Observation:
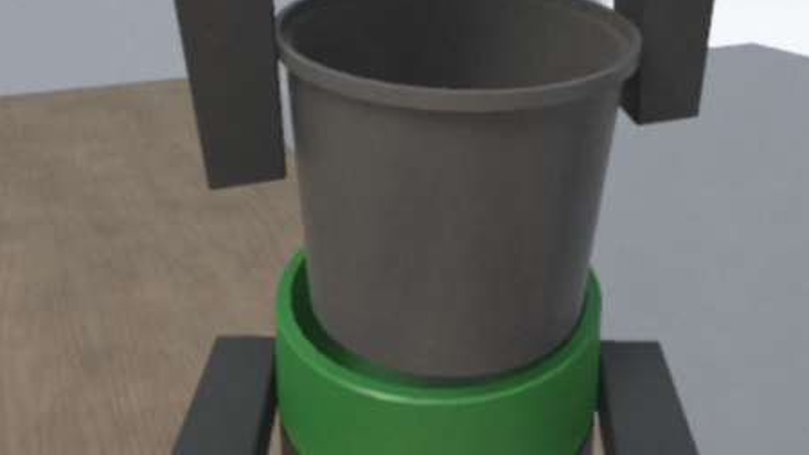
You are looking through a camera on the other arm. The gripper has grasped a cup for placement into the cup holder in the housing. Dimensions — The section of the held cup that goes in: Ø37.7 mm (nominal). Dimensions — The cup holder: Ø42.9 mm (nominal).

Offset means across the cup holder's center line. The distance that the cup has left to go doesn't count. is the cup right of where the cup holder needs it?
yes

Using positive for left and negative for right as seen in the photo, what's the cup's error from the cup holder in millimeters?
-1.1 mm

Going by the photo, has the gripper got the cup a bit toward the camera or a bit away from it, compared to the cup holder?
A bit toward the camera, 5.1 mm.

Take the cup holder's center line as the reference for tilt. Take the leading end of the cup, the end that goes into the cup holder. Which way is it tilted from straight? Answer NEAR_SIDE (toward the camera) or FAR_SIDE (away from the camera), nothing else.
NEAR_SIDE

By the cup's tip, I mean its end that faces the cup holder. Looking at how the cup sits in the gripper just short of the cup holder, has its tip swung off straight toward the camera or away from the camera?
Its tip has swung 3° toward the camera.
